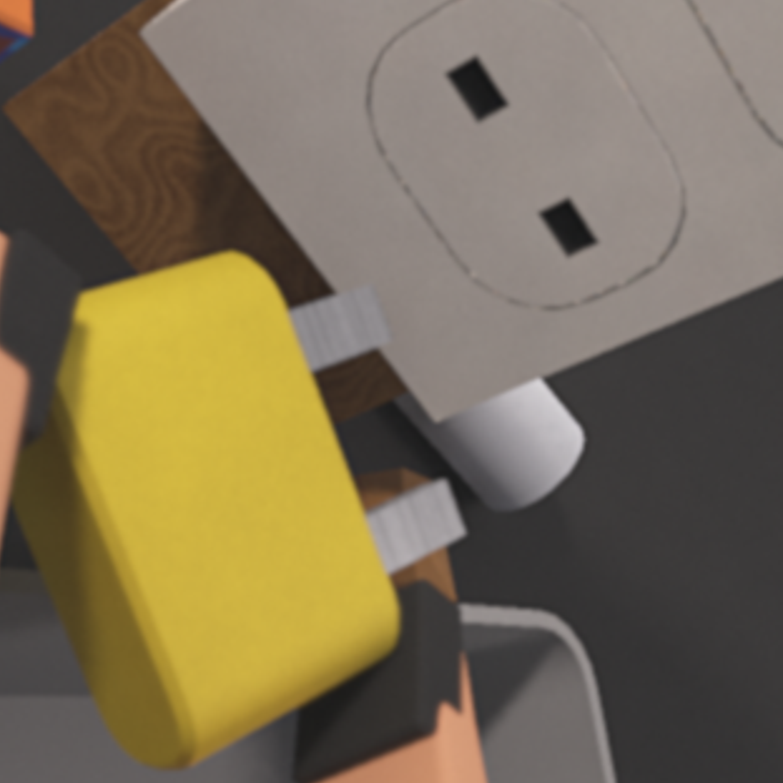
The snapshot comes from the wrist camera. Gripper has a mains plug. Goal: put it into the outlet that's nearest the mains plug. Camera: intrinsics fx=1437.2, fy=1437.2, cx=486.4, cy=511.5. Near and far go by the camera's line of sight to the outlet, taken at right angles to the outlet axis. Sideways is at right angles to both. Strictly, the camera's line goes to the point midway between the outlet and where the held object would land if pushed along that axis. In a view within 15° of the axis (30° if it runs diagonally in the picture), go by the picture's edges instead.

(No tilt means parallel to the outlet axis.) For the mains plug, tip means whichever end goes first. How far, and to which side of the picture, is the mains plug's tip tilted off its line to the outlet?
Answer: 28° to the right

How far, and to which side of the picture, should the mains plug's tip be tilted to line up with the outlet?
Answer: 28° to the left

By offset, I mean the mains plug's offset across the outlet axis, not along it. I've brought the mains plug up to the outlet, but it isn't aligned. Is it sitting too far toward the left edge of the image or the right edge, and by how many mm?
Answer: The right edge, 3.1 mm

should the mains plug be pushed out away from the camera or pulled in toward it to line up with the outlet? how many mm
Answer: pulled in toward the camera, 3.4 mm

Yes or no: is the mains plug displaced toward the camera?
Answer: No

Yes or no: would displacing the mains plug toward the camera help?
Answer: Yes
